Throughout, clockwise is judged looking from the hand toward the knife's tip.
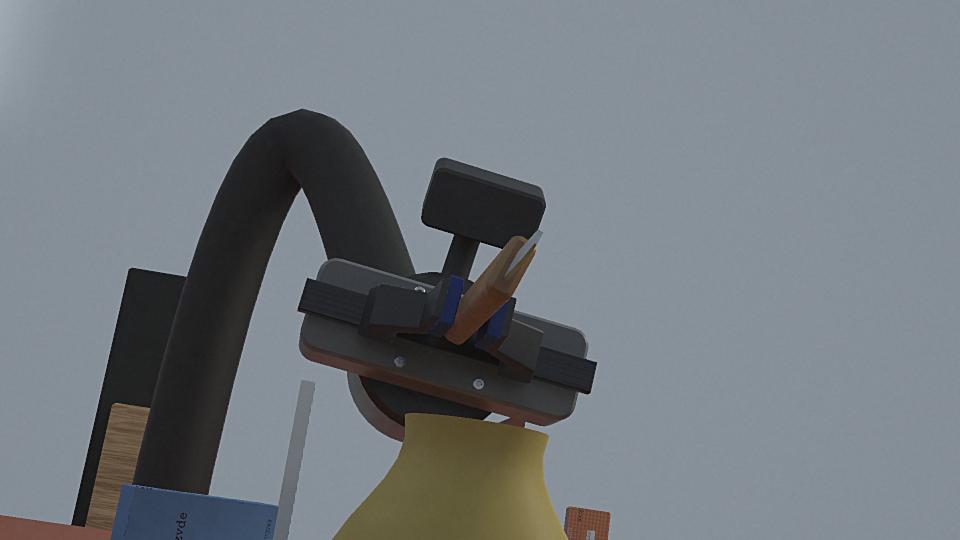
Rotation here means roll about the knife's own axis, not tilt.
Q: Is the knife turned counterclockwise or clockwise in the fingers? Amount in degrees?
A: 14.1 degrees counterclockwise
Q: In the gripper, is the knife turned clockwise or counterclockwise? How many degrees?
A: 14.1 degrees counterclockwise
